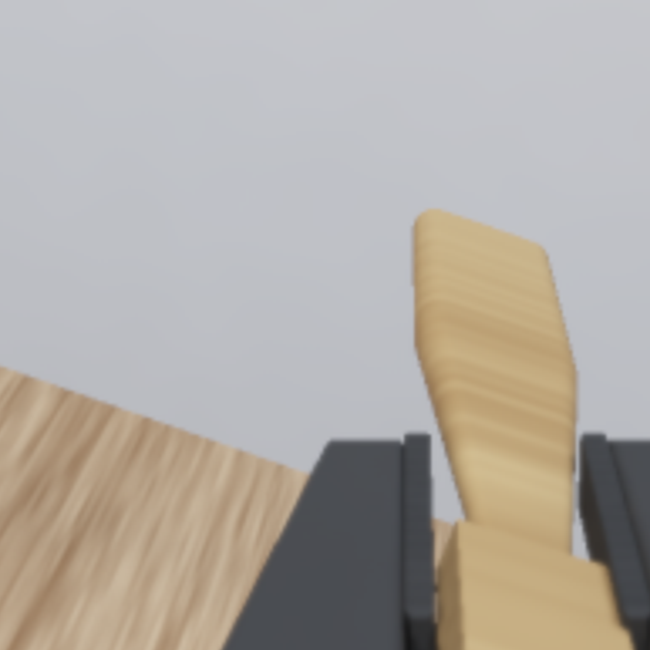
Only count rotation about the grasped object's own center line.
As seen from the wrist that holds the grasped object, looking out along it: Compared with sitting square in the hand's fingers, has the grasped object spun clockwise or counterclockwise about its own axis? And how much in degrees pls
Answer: Clockwise, 20°
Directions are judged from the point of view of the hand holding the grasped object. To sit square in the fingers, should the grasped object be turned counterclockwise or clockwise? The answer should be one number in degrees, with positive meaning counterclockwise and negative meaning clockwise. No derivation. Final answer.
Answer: 20
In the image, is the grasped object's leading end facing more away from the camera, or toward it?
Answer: Away
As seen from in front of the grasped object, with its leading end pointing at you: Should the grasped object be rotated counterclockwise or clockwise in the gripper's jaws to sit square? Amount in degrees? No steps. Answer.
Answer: Clockwise, 20°
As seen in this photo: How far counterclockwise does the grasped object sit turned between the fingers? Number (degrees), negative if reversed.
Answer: -20
